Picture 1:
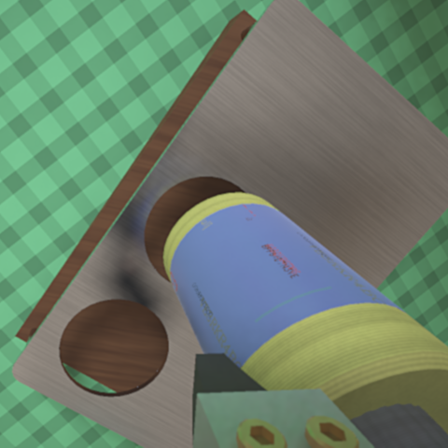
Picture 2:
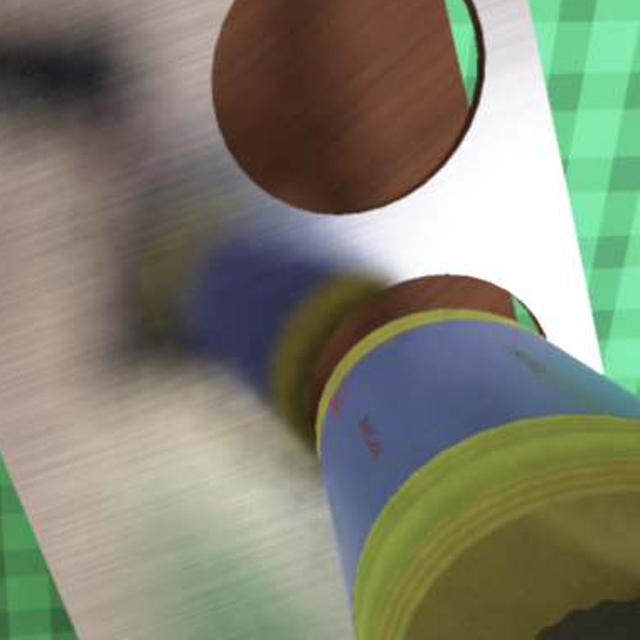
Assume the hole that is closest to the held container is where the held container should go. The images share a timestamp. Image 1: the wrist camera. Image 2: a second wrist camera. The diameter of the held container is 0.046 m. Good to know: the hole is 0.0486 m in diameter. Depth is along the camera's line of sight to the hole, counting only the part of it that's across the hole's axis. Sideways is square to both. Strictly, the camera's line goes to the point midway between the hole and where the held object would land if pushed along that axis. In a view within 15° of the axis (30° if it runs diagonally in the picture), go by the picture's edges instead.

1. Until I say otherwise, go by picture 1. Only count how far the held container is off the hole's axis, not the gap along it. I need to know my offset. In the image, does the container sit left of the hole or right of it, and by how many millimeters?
Right of it, 3.4 mm
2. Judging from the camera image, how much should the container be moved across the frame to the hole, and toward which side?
3.4 mm toward the left
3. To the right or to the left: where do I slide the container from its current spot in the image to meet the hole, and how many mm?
To the left, 3.4 mm
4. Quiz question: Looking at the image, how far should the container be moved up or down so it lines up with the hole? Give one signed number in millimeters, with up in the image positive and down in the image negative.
+0.9 mm
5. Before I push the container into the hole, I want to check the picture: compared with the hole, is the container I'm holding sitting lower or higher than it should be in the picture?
lower
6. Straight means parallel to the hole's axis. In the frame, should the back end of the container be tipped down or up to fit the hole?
up
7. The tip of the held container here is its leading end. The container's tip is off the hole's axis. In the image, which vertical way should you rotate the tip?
Down
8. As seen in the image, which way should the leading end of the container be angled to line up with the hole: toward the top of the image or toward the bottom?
bottom
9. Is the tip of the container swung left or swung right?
It's swung left.
